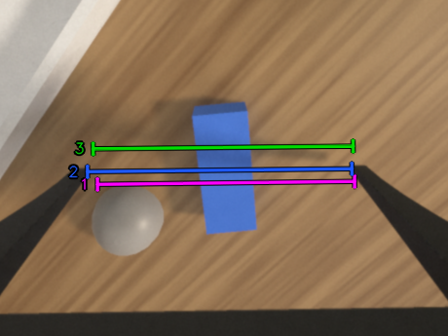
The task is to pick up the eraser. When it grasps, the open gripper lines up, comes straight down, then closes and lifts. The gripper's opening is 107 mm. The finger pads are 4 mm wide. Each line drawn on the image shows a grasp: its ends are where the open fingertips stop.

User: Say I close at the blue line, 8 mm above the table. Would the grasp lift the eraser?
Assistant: Yes.
